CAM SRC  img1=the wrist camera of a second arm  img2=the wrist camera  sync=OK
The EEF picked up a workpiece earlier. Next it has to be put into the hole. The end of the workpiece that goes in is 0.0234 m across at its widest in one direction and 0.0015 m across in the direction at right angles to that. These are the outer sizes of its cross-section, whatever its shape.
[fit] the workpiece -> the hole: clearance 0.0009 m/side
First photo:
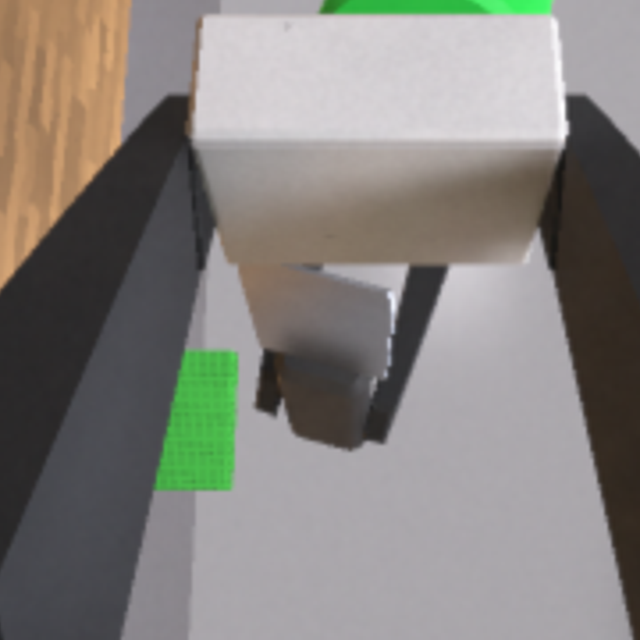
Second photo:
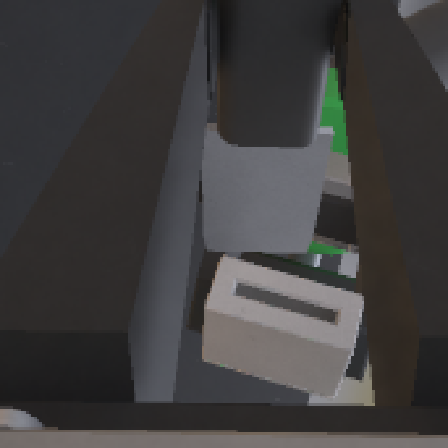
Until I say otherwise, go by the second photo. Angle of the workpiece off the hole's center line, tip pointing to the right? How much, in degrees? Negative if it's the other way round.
+1

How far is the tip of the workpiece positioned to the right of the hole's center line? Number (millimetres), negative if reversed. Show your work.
Tip at (256, 250), hole at (285, 301)
Gap along the axis ≈ 20.9 mm
Pushed straight in, it lands at (250, 293)
Its miss has a component of 36.3 px to the left
Scale that way ≈ 4.17 px/mm
Offset = 36.3 / 4.17 = 8.7 mm
Answer: -8.7

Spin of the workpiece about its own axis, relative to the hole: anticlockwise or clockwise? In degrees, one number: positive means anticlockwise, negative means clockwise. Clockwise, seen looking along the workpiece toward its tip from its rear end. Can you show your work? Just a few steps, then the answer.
Across its tip, its midline runs from (208, 249) to (304, 251)
Matched to the hole, that would run from (210, 237) to (303, 263)
So it's rolled about 15° anticlockwise
Answer: +15

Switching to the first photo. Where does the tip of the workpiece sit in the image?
(314, 272)

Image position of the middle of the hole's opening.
(376, 211)

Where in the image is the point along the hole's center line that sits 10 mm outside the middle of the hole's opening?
(376, 244)

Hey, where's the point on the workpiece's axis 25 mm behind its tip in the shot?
(319, 322)

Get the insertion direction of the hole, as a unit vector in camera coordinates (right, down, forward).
[0.00, -0.46, -0.89]

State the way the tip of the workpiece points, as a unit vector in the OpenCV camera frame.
[0.02, -0.41, -0.91]

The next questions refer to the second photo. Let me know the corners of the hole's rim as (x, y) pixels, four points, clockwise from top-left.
(237, 280), (338, 309), (335, 322), (233, 292)

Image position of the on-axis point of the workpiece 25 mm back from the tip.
(261, 194)

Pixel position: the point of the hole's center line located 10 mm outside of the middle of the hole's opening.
(289, 281)

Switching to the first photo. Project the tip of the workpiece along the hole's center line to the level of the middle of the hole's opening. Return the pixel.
(306, 208)

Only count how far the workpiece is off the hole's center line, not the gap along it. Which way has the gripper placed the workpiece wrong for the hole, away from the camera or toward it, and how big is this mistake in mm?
Away from the camera, 1.1 mm.

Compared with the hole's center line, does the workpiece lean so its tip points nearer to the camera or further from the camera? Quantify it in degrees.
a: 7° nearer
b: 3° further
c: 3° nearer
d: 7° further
c
